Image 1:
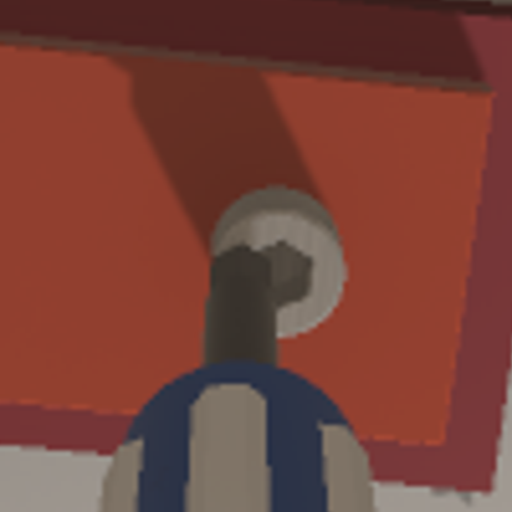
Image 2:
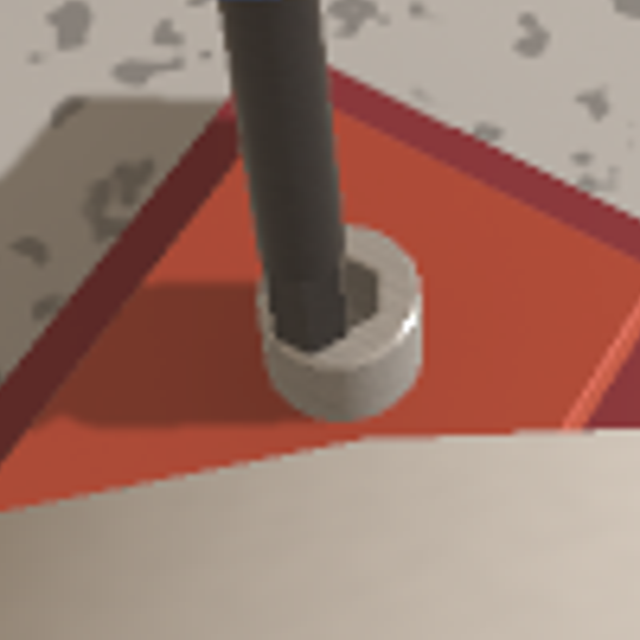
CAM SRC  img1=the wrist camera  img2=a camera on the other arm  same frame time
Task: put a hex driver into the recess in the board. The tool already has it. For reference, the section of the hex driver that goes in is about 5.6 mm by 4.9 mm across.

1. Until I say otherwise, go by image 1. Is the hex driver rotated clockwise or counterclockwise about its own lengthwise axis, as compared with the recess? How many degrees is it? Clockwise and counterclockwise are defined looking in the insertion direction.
Counterclockwise, 4°
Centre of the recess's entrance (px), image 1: (278, 274)
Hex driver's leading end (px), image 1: (240, 274)
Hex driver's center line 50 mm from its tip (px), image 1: (240, 492)
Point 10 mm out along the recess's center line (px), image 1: (282, 309)
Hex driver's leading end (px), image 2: (311, 320)
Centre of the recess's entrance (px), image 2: (338, 292)
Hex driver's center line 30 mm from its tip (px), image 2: (277, 65)
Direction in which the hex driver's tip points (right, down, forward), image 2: [0.00, 0.65, 0.76]
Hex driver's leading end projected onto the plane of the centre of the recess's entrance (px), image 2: (312, 328)
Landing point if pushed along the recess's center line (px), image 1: (240, 270)
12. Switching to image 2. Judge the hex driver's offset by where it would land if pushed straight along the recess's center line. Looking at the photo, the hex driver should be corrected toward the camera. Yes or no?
No
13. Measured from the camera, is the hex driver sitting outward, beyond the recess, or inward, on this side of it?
Inward
